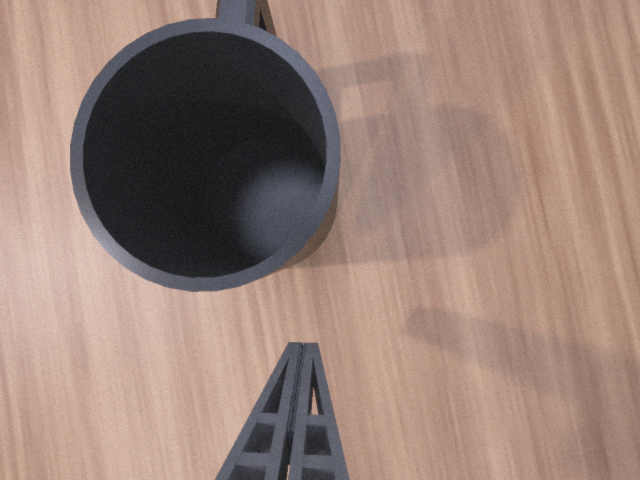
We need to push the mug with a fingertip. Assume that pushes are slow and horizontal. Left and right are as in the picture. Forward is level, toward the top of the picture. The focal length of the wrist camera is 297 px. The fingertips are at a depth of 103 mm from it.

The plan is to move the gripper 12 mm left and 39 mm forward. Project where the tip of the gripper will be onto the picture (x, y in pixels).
[269, 245]

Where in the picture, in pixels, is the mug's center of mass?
[251, 172]

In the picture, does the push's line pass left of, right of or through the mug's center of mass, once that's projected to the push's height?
Through it

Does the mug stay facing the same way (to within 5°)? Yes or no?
Yes

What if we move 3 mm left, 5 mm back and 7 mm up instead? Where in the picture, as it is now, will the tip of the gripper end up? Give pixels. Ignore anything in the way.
[293, 380]

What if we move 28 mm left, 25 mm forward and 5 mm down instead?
[229, 282]

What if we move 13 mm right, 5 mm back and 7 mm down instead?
[339, 365]
